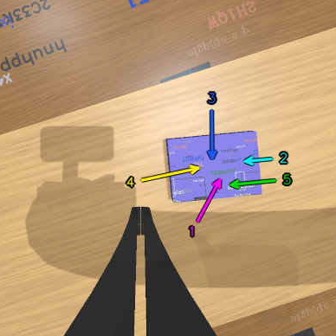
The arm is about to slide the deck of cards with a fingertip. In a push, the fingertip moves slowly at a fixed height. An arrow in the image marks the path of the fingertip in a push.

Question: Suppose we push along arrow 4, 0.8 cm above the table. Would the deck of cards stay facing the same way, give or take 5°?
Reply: Yes.

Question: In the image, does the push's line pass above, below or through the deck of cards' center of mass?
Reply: Through it

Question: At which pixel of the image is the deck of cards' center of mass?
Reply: (212, 165)
